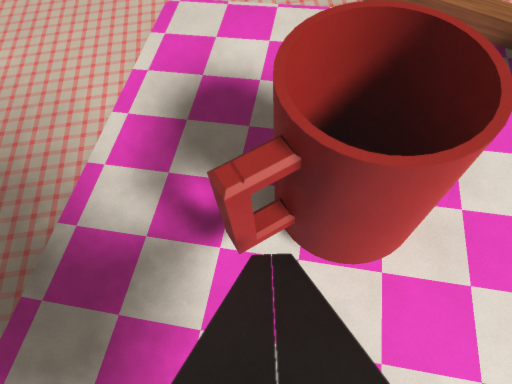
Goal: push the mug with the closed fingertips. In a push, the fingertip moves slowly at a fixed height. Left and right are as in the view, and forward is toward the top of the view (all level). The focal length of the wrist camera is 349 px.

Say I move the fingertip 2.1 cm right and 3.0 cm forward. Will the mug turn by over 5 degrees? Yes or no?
No

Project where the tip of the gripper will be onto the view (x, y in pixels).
(324, 182)

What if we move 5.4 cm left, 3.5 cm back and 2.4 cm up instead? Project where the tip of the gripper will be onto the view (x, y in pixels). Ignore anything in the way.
(44, 375)

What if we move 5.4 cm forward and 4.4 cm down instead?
(270, 186)

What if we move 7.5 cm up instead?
(264, 99)

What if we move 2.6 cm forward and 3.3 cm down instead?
(272, 227)
